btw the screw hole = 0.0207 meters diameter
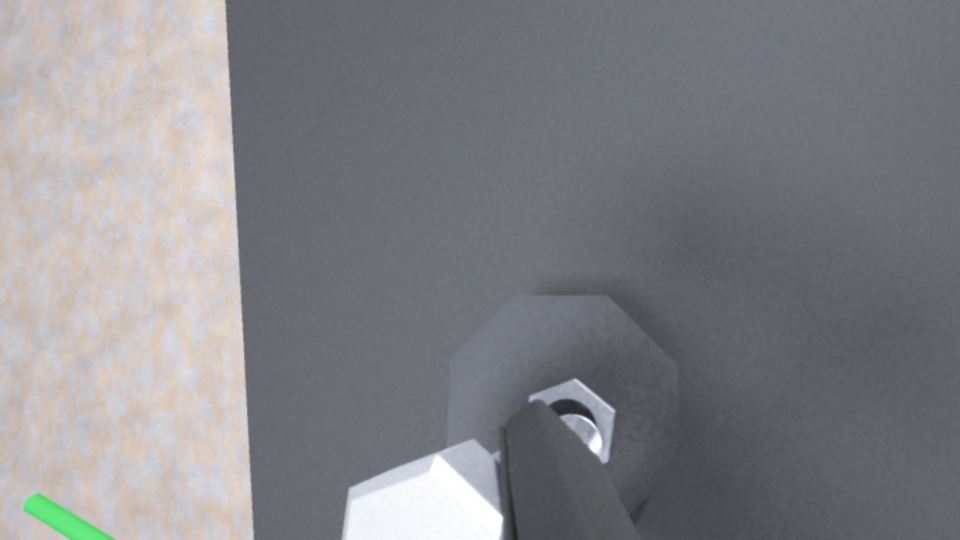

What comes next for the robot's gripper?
Tilt the grasped bolt's back end 7 degrees to the right and 6 degrees toward the top of the picture, pivoting on its tip. Move the grasped bolt 3.1 mm to the left and 4.4 mm toward the top of the picture. Then guide it straight in.

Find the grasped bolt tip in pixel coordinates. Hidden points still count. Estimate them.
[574, 443]

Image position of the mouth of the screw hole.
[567, 428]

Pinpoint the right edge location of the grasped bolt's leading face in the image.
[601, 444]

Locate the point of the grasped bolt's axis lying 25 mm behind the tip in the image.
[556, 457]

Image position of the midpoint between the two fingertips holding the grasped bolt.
[470, 504]

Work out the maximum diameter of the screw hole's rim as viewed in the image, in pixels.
61

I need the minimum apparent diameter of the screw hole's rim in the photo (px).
58

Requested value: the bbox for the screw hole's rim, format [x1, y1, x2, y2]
[538, 398, 597, 459]

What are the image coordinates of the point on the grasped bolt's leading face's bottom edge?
[575, 471]

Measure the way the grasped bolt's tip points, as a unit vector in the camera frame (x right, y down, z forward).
[0.35, 0.08, 0.93]

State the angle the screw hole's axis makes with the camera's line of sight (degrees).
7

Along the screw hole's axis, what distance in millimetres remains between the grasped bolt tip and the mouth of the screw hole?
Unclear when looking along the axis: about 0 to 22 mm. A side view would settle it.

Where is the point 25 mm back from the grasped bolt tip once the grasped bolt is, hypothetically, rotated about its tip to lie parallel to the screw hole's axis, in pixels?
[565, 449]

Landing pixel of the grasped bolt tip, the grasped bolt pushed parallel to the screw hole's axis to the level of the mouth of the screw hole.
[576, 441]

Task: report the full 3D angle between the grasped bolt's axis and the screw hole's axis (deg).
9
